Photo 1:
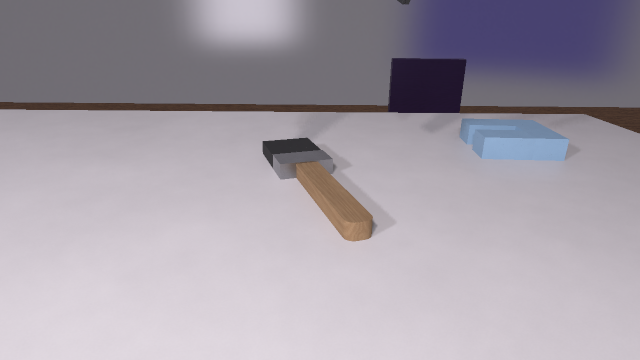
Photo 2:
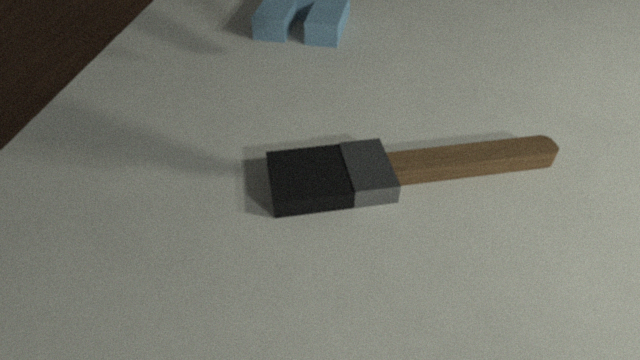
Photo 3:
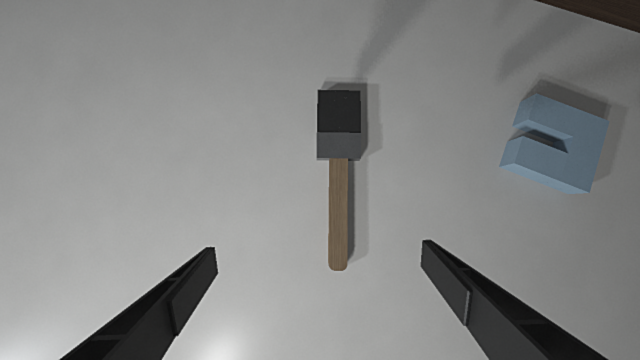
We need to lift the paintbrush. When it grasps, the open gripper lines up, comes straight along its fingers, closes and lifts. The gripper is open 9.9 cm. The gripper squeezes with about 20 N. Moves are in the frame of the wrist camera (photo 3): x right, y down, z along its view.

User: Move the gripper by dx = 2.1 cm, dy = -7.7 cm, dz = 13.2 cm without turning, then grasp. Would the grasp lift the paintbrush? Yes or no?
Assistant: Yes

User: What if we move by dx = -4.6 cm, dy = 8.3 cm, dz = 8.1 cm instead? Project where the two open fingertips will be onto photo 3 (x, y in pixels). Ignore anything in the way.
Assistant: (201, 330) and (323, 325)

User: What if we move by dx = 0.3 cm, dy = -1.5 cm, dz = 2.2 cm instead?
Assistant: (237, 221) and (409, 215)
